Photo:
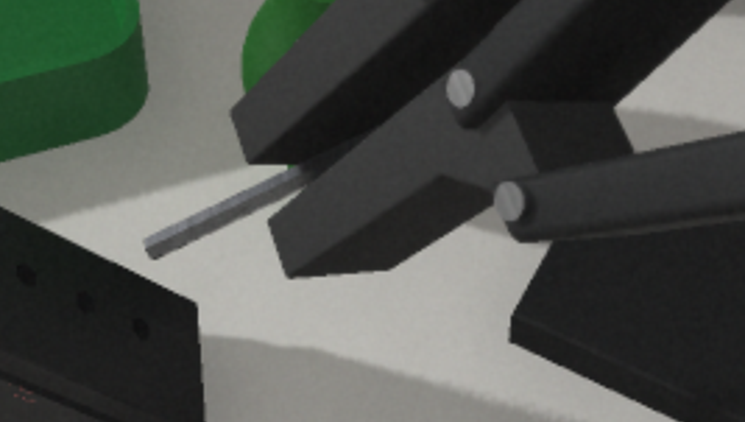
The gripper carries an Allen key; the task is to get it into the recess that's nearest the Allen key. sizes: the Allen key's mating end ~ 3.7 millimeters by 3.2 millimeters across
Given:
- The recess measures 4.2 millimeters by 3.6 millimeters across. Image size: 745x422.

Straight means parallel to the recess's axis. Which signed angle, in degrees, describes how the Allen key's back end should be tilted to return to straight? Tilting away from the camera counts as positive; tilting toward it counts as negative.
-11°
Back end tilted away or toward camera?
away
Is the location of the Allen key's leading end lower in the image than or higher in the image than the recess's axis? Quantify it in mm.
higher, 0.8 mm
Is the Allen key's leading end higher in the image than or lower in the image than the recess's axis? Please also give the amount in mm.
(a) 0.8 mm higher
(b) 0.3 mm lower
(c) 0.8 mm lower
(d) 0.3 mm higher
a
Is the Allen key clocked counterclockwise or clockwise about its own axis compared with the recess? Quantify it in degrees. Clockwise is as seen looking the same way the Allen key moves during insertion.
Hard to tell from this view: probably between 6° clockwise and 36° counterclockwise. A closer look or another angle would help.
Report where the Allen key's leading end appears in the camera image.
[149, 249]
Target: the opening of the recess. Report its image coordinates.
[85, 302]
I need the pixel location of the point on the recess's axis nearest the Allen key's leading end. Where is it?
[154, 252]
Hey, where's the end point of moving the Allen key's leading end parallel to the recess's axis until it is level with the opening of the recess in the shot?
[80, 300]
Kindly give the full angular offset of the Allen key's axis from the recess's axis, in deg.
15°
